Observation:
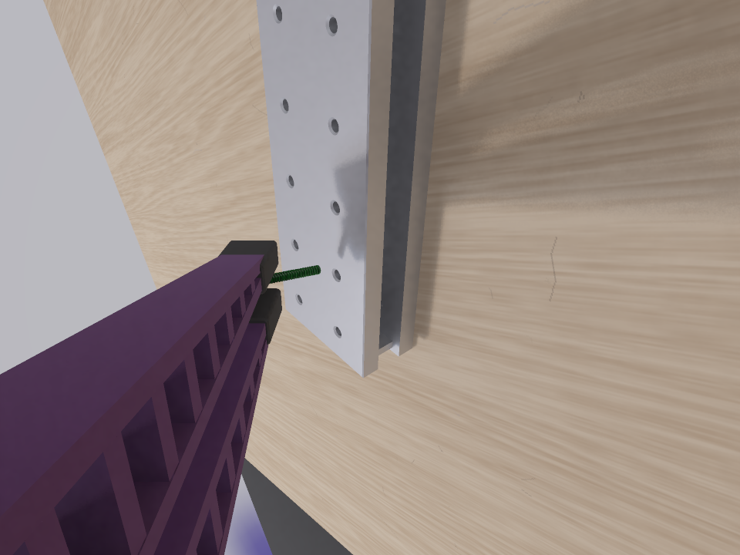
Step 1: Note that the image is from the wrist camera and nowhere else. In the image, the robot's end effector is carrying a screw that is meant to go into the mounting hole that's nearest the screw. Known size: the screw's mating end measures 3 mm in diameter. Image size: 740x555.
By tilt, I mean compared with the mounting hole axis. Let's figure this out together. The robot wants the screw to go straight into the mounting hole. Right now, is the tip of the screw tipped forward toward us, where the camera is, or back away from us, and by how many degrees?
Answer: Back away from us, 4.8 degrees.
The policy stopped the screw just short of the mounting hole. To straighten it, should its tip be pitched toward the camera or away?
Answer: Its tip should be pitched toward the camera.
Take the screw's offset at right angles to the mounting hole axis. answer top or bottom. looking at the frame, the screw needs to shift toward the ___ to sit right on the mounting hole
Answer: bottom
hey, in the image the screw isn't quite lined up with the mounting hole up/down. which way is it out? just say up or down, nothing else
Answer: up
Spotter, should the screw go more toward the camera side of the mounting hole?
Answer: No
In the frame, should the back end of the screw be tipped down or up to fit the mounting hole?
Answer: down
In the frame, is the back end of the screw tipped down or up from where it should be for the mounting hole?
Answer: up
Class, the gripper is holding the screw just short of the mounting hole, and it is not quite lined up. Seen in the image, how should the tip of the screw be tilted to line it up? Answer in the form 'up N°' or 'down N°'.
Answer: up 10.3°
